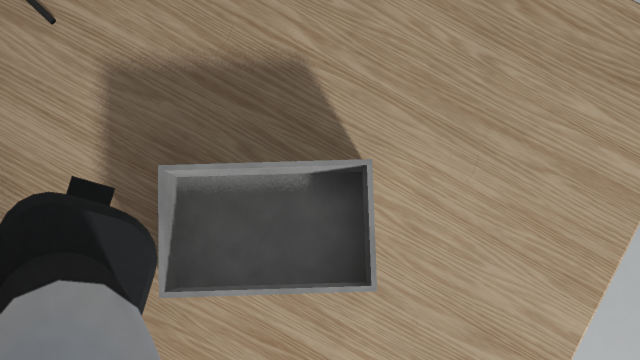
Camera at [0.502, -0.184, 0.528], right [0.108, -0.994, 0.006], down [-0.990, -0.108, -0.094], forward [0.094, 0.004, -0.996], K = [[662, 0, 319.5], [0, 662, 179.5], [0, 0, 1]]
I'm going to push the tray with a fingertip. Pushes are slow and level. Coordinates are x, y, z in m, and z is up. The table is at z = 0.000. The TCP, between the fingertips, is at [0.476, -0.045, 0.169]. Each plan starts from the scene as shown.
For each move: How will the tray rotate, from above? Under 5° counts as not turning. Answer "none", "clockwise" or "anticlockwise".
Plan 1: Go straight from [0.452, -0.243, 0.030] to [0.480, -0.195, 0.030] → anticlockwise
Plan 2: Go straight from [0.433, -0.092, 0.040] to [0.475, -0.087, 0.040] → clockwise
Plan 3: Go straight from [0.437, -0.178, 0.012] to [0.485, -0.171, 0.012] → anticlockwise
